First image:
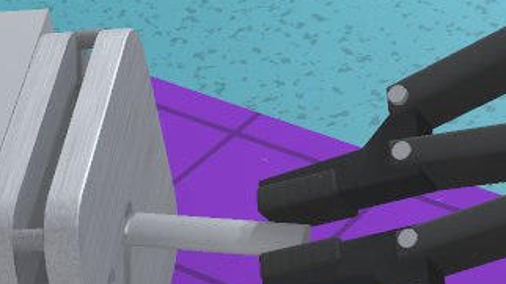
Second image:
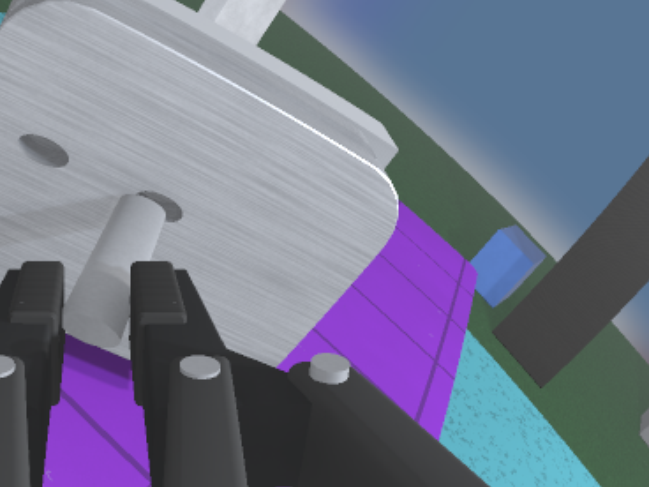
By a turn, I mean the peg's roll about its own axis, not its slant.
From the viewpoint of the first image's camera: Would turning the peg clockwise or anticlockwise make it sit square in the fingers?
Anticlockwise

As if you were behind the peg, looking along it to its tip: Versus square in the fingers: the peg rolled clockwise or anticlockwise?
Clockwise

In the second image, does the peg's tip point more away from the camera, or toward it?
Away

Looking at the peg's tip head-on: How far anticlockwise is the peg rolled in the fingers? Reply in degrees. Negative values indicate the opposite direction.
19
